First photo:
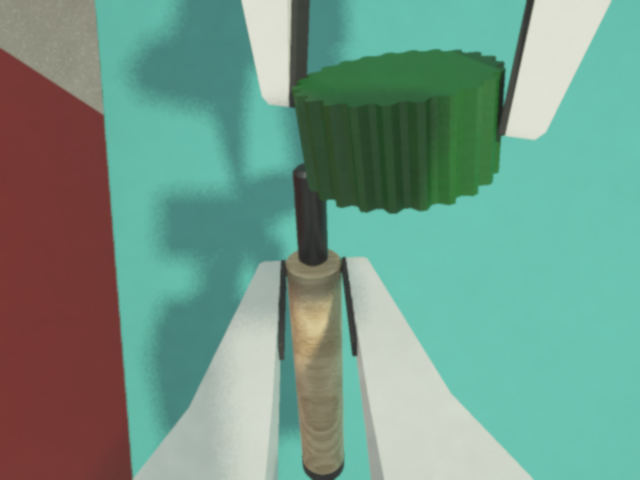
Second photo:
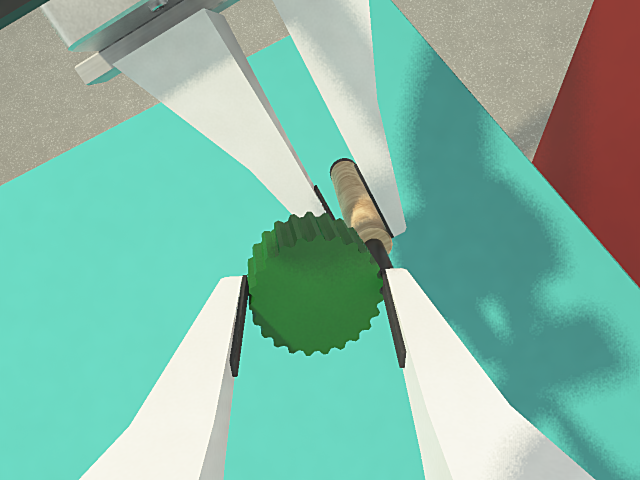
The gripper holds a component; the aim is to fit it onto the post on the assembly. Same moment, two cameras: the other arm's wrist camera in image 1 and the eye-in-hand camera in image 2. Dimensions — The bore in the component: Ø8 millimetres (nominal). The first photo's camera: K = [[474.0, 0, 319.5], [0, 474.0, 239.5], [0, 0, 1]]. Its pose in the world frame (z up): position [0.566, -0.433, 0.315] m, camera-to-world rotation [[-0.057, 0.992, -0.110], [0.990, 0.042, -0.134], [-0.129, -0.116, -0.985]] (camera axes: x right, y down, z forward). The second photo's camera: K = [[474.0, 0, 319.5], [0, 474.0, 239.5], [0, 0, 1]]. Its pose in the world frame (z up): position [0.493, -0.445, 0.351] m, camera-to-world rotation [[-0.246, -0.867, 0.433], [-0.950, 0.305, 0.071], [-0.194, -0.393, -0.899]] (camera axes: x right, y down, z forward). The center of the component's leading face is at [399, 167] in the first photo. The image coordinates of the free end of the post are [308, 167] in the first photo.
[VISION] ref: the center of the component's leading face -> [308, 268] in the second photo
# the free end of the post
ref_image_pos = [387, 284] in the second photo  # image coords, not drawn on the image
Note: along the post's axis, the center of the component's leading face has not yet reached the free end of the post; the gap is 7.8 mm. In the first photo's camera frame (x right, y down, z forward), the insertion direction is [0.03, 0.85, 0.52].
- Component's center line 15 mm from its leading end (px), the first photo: [395, 82]
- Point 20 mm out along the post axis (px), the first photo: [304, 75]
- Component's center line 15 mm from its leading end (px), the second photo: [317, 295]
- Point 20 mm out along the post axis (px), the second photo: [402, 324]
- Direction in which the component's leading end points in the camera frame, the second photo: [-0.16, -0.39, 0.91]
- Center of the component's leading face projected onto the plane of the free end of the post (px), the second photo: [307, 255]
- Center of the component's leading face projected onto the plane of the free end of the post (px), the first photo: [397, 206]
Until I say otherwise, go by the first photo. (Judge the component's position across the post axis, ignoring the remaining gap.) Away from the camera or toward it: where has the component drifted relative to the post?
Toward it
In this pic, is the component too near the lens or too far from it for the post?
Too near
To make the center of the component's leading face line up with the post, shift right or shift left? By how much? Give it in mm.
Left, 18.1 mm
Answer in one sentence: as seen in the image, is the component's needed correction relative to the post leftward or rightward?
Its needed correction is leftward.
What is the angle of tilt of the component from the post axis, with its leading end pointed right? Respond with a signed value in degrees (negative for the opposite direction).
6
